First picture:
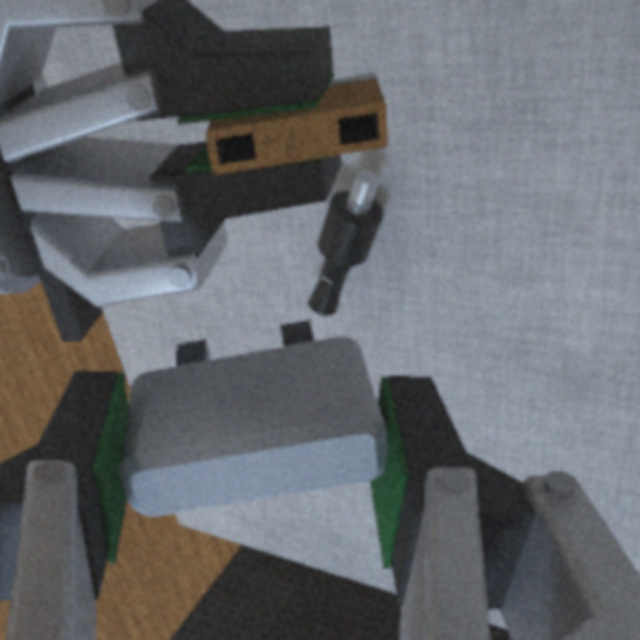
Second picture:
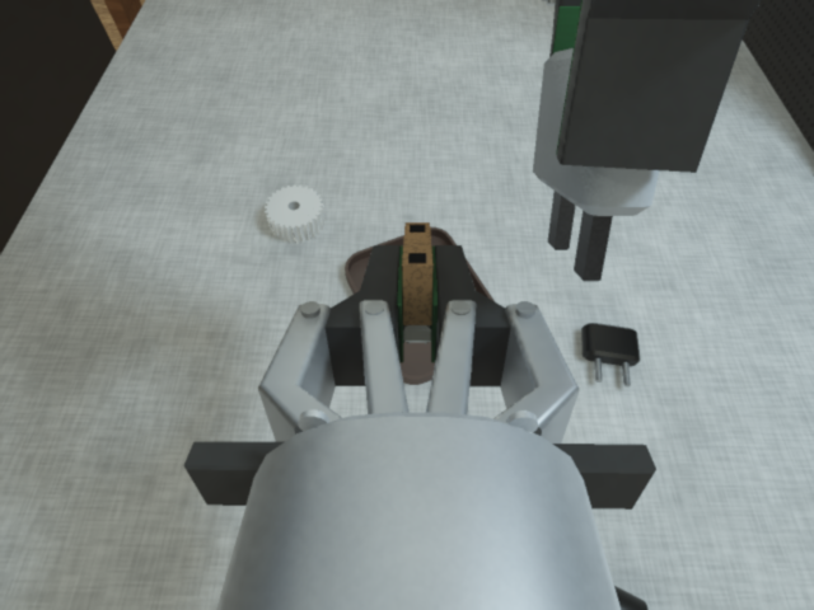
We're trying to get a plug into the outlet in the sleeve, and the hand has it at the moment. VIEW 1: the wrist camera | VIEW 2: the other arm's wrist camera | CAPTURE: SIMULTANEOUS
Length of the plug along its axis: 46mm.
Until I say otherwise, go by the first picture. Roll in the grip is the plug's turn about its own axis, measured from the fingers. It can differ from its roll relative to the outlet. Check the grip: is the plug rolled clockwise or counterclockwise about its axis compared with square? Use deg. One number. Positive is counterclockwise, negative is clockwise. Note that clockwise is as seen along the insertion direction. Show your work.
Across its leading end, its midline runs from x=179, y=351 to x=311, y=326
Square in the fingers, that would run from x=177, y=339 to x=311, y=338
So it's rolled about 11° counterclockwise
=> 11

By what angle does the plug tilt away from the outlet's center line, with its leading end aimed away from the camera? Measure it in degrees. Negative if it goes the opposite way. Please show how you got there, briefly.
If it were straight, the plug would be seen about 29° from end-on
It's seen about 29° from end-on
Its rear end leans 29 - 29 = 0°
=> 0

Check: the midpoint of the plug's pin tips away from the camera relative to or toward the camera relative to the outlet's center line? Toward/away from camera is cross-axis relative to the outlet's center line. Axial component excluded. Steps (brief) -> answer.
The first picture: leading end at x=244, y=339, outlet at x=296, y=139
The second picture: leading end at x=570, y=260, outlet at x=417, y=242
Let g be the gap along the axis, d the offset away from the first picture's camera, and s the offset to the right in the first picture
s ≈ -7.4 mm
In the first picture it looks 38.1 mm out along the axis: 0.27 g + 0.96 d + 0.09 s = 38.1
In the second picture it looks -4.7 mm out along the axis: 0.93 g - 0.08 d + 0.37 s = -4.7
Solving: g = 1.3 mm, d = 40.0 mm
=> away

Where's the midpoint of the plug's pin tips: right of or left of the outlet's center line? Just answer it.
left

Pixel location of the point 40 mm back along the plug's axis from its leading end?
x=252, y=453

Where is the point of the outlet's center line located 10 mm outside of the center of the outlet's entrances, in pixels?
x=296, y=156

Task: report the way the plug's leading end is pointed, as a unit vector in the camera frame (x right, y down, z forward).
[-0.03, -0.64, 0.77]

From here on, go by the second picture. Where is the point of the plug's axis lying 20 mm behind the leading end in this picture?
x=583, y=177

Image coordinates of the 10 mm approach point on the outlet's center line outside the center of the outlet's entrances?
x=417, y=207

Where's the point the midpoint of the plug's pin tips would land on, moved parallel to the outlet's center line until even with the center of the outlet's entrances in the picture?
x=570, y=265

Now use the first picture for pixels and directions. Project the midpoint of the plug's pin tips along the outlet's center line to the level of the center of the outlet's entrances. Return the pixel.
x=244, y=336
